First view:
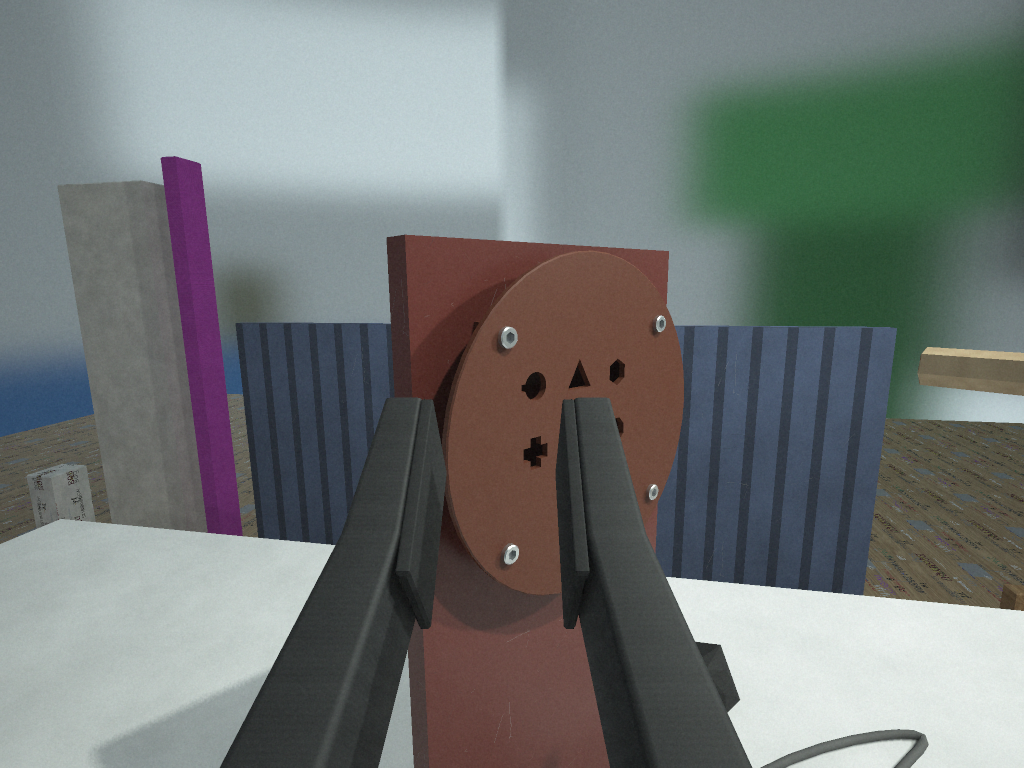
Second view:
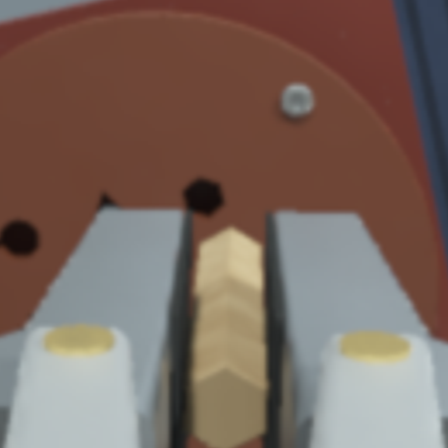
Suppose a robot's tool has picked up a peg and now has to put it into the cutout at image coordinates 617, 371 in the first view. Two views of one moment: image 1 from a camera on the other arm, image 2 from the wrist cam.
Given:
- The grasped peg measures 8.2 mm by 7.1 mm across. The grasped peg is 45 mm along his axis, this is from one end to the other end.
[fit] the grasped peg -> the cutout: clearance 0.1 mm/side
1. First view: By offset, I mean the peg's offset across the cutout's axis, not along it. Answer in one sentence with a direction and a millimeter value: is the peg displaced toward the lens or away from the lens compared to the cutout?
It is displaced 6.0 mm away from the lens.
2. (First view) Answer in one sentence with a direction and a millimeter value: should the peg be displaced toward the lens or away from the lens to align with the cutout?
It should be displaced 6.0 mm toward the lens.
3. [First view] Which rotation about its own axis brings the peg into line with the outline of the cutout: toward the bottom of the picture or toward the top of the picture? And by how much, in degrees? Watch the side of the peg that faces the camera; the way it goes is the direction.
down, 14°
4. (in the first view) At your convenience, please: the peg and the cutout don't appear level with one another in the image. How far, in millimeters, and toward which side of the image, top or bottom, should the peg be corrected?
Toward the bottom, 10.4 mm
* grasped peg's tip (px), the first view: (922, 365)
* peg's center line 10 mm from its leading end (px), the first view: (984, 371)
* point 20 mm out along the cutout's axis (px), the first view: (673, 380)
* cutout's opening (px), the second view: (203, 198)
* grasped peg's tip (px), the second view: (230, 260)
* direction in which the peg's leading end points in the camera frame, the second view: [0.03, -0.19, 0.98]
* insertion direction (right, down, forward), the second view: [0.02, -0.19, 0.98]
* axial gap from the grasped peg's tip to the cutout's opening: 75.2 mm
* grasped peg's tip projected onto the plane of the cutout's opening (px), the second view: (232, 140)
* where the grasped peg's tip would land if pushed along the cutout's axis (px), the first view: (633, 340)
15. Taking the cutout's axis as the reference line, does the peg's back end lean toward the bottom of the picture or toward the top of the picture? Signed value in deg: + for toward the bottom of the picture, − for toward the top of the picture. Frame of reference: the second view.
0
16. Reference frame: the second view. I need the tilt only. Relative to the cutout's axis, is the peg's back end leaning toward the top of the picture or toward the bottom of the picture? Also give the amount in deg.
0°
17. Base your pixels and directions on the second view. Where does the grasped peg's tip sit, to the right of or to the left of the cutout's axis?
right
